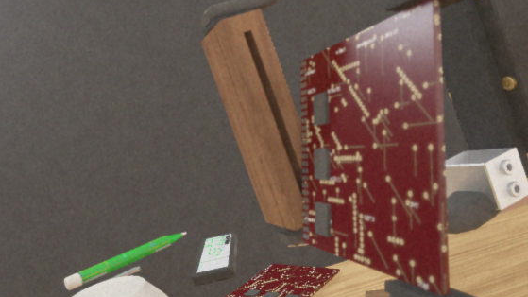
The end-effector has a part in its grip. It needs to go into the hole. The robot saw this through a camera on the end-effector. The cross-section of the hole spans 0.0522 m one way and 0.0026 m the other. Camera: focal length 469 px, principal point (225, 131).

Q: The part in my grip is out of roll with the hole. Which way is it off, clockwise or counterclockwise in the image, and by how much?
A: Clockwise, by 20°.
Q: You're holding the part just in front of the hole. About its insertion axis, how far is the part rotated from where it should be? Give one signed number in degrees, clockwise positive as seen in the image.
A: +20°
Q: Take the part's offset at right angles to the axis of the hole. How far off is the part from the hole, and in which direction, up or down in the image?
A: 10.2 mm down
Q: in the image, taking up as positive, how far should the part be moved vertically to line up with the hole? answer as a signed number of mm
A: +10.2 mm
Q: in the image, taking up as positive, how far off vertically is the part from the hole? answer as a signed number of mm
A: -10.2 mm
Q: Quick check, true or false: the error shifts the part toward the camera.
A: False
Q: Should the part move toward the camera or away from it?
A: toward
